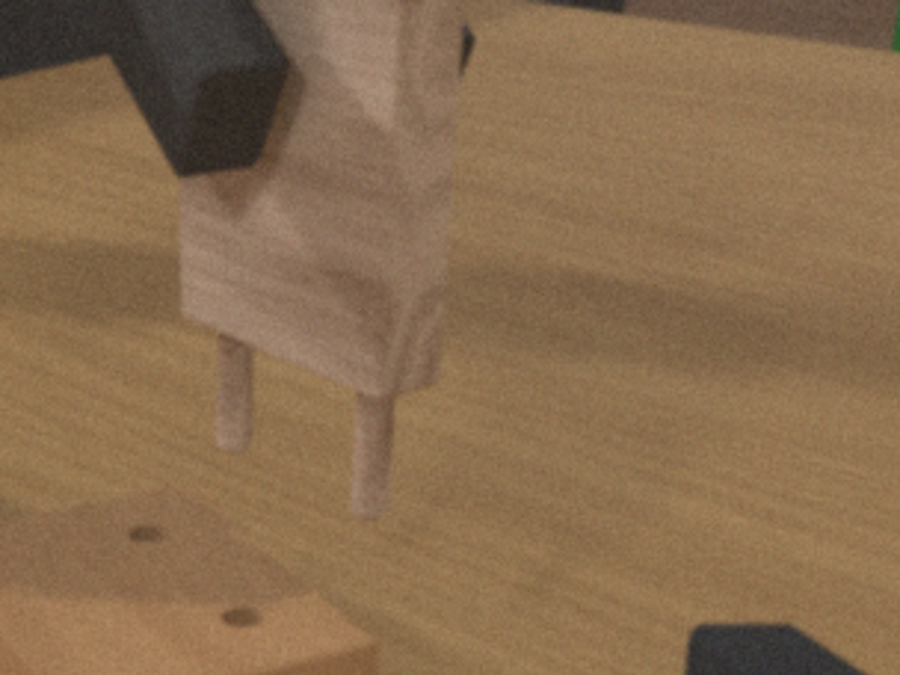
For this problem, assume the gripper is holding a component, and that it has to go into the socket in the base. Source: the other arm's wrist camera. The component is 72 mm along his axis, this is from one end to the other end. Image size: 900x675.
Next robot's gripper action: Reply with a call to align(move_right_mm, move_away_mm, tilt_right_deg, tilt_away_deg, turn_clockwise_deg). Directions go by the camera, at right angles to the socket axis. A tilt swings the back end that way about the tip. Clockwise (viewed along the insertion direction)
align(-12.2, -7.0, -1, 0, 10)

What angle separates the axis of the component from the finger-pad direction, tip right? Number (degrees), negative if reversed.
0

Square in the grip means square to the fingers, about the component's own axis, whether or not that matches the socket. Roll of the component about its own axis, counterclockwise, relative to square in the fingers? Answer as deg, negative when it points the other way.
10

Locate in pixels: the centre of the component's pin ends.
[299, 480]

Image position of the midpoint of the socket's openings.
[193, 573]

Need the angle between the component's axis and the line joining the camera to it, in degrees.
67 degrees

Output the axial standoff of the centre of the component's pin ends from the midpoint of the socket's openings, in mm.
8.4 mm

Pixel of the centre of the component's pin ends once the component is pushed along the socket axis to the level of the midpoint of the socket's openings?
[298, 546]
